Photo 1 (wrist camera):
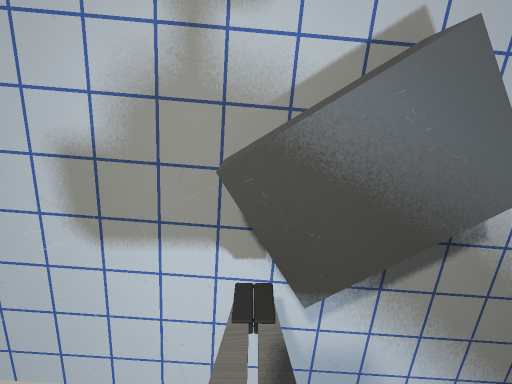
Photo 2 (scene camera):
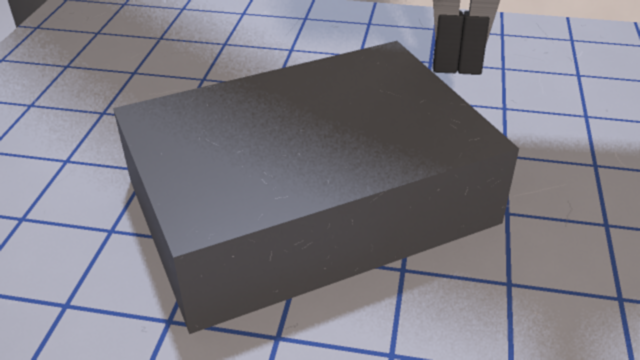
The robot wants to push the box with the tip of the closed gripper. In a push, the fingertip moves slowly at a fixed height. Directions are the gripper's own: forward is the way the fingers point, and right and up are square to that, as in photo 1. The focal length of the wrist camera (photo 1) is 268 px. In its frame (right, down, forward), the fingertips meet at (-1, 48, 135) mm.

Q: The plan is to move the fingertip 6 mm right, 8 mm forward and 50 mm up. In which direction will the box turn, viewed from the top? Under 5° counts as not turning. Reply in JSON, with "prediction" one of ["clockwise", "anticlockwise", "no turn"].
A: {"prediction": "clockwise"}

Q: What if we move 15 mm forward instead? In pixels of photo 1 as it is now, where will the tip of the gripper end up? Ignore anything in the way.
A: (254, 268)

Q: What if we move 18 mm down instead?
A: (253, 314)

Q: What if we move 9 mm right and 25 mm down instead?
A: (270, 324)

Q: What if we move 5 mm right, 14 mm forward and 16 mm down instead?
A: (262, 291)

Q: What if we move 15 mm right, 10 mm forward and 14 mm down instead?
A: (281, 293)
